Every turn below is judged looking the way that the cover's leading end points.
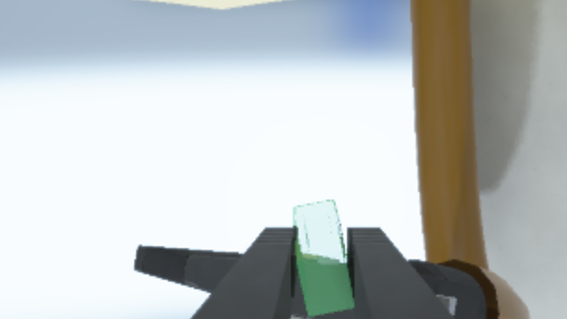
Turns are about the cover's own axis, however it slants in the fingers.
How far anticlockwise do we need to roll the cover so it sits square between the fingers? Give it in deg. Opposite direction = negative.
-11
